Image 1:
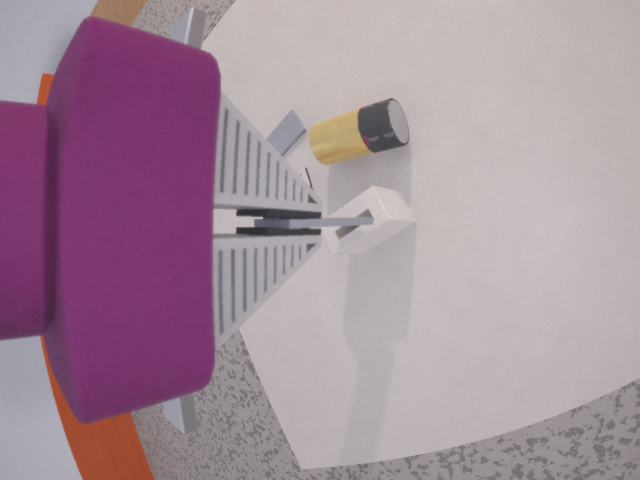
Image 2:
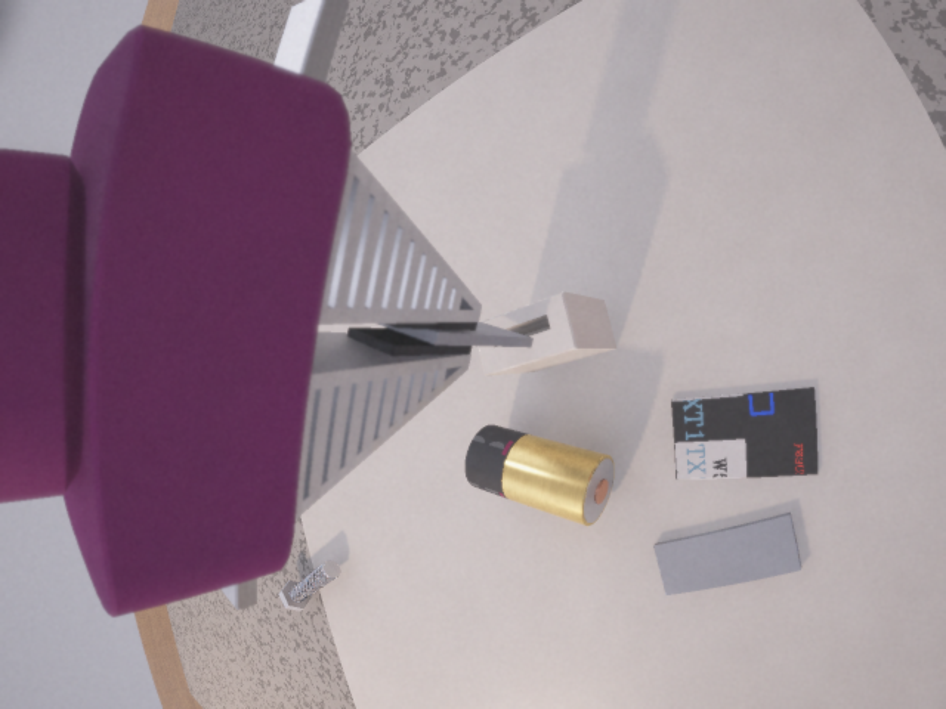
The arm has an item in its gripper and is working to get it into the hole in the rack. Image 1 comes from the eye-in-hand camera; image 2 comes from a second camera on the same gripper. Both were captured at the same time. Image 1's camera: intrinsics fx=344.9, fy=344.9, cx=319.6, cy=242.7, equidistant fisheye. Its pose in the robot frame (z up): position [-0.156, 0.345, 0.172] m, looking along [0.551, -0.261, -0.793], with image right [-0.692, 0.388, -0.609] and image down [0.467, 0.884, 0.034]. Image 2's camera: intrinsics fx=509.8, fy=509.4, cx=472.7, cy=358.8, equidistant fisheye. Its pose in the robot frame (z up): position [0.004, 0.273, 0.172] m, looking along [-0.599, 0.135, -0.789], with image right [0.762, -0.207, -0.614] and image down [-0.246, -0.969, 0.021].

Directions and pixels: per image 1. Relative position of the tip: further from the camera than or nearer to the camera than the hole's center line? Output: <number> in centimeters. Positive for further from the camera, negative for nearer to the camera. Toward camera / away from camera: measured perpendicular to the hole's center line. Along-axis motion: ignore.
-0.33
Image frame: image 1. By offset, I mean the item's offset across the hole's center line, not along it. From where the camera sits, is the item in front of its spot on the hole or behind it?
in front
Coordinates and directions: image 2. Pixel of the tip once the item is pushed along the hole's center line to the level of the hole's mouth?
(510, 334)
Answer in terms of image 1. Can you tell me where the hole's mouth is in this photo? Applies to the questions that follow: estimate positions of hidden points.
(352, 224)
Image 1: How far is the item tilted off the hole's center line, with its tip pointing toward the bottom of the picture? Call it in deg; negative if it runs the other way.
-2
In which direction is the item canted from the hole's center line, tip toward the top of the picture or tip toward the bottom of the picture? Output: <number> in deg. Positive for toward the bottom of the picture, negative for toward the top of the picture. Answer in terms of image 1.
-2
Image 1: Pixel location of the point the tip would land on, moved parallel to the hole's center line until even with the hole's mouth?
(358, 220)
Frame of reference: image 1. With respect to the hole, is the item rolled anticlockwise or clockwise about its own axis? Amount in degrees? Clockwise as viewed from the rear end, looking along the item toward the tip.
clockwise, 31°
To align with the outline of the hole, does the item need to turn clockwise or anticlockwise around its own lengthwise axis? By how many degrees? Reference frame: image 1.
anticlockwise, 31°
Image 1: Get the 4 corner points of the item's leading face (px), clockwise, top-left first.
(339, 217), (374, 217), (373, 224), (339, 223)
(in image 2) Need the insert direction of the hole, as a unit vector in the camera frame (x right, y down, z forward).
[0.61, -0.02, 0.79]
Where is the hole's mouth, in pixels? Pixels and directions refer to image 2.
(520, 331)
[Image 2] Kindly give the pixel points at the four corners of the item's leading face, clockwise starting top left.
(481, 321), (534, 338), (531, 347), (478, 330)
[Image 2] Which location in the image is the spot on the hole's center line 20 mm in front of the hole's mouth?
(483, 329)
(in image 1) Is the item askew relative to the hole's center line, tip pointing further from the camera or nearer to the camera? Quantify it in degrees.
nearer, 5°
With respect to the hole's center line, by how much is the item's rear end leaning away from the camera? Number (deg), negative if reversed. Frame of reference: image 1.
5
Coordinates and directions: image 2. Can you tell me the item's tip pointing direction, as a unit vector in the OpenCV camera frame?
[0.53, -0.01, 0.84]
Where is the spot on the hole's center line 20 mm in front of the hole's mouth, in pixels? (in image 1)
(328, 224)
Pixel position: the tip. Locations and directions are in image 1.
(355, 220)
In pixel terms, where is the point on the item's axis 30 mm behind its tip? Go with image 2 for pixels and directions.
(452, 330)
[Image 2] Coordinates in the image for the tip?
(505, 334)
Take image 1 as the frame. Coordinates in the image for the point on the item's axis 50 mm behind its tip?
(271, 223)
